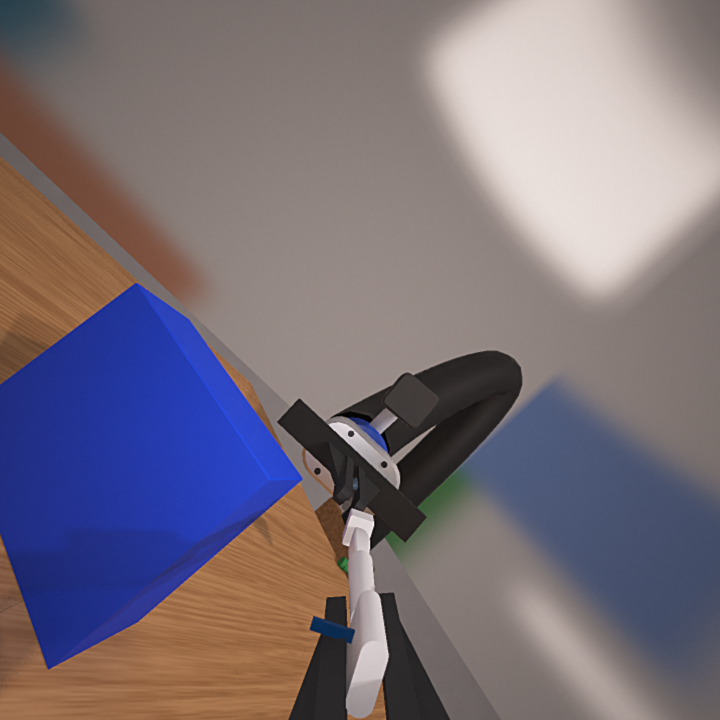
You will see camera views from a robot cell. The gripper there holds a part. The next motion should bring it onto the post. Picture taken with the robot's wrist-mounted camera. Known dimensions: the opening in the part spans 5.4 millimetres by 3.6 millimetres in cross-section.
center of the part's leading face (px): (357, 525)
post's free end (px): (346, 505)
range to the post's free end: 18.3 cm
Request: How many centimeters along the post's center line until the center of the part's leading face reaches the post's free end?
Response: Unclear when looking along the axis: roughly 0.90 to 2.80 cm. A side view would settle it.
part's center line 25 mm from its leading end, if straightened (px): (353, 545)
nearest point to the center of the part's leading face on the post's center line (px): (340, 517)
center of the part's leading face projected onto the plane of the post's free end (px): (360, 512)
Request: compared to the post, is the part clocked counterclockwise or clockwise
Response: counterclockwise
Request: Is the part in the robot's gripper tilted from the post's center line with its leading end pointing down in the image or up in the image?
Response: up
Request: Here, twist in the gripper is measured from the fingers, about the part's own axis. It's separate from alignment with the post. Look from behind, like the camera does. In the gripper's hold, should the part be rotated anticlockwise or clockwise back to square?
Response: It should be rotated anticlockwise by 21.5 degrees.
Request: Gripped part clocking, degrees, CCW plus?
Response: -21.5°
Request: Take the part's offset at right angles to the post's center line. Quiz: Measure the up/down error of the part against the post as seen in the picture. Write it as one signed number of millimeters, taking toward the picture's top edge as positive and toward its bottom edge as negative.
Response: -2.9 mm
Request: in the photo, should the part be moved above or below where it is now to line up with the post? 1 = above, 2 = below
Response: 1
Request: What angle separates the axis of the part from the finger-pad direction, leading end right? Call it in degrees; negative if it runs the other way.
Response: 0.0
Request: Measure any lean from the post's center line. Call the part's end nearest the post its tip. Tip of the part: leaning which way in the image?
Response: Left
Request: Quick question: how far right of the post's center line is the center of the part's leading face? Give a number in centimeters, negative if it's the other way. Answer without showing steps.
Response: 0.70
